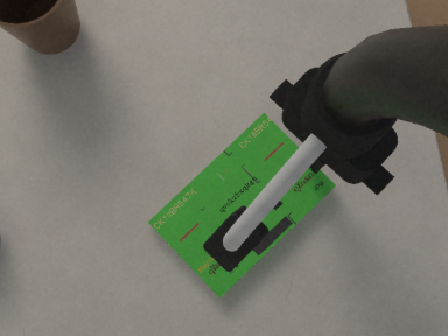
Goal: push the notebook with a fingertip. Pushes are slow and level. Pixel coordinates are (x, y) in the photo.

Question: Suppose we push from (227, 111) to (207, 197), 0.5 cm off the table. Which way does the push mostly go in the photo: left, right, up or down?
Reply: down

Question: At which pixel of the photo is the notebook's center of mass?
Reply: (242, 204)

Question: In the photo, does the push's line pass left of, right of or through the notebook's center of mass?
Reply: Left of it

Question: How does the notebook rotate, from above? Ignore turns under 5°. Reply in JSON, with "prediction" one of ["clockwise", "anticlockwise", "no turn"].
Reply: {"prediction": "anticlockwise"}
